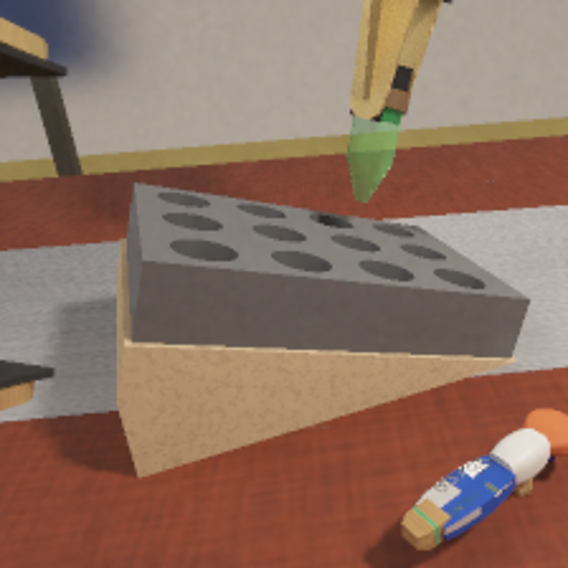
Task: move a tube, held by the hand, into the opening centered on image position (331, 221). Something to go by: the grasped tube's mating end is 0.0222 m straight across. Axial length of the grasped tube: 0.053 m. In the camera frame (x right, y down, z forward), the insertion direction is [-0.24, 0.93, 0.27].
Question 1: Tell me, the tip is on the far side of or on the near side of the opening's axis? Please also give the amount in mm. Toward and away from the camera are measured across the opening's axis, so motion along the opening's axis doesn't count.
Unclear from this view: somewhere between 25.0 mm to the near side and 0.0 mm. A closer look or another angle would help.

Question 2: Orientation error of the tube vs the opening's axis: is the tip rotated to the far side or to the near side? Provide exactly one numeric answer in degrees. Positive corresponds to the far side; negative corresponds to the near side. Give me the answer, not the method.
-7.2

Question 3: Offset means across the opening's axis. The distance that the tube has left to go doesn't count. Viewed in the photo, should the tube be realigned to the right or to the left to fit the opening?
Left

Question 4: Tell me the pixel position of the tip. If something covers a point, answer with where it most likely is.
(361,201)

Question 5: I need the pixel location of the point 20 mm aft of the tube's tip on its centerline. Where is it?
(369,160)

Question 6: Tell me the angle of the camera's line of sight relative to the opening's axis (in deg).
77.7 degrees

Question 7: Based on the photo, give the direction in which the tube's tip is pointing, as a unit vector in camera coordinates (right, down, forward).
[-0.20, 0.97, 0.15]

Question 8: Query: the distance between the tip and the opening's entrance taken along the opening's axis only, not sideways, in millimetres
13.8 mm

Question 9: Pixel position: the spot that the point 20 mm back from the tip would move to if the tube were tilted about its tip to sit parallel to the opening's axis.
(370,160)

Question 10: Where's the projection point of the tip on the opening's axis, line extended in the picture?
(337,194)

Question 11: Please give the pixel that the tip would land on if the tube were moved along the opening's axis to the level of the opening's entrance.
(354,228)
